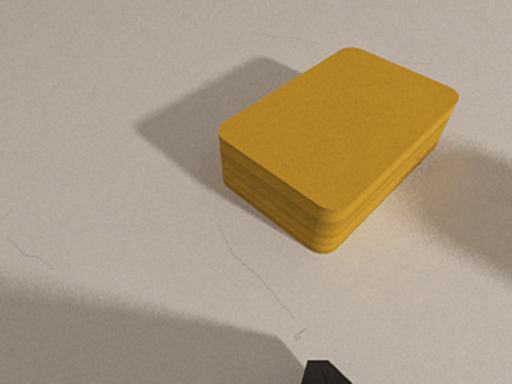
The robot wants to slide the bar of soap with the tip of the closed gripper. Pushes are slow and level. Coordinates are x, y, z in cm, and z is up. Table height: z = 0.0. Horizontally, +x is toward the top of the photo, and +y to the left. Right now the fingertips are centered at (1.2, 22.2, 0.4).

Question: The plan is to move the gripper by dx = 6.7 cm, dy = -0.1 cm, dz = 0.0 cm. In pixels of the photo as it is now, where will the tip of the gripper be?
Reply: (300, 192)

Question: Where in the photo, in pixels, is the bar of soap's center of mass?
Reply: (338, 136)

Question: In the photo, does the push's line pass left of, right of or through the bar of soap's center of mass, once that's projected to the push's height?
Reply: Left of it

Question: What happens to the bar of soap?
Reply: It slides, and turns clockwise by about 10° (seen from above).
